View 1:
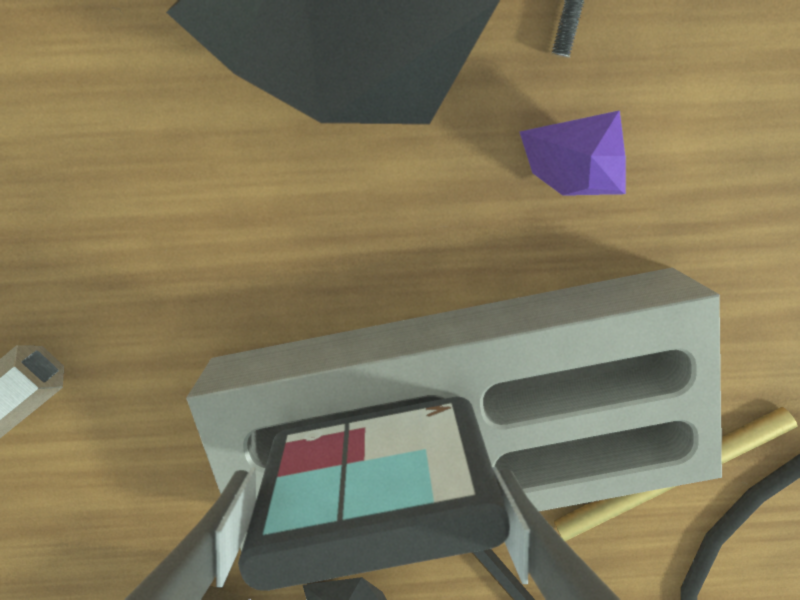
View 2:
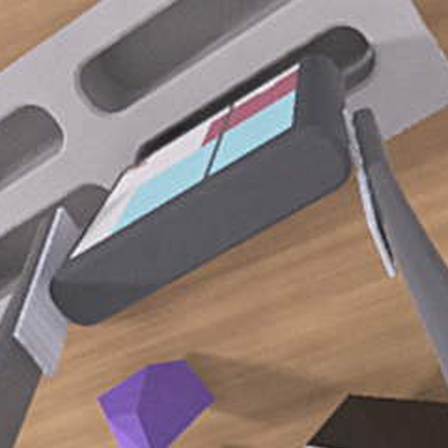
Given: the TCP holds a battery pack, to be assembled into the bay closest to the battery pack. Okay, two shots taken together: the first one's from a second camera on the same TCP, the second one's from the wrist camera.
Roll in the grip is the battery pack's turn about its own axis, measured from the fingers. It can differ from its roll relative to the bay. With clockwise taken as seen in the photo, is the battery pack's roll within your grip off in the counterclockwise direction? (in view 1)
Yes
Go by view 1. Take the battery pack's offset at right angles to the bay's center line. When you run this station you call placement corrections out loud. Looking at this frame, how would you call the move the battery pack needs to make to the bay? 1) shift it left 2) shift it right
1
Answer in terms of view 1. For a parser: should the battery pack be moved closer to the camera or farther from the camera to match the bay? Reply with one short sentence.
It should be moved farther from the camera.
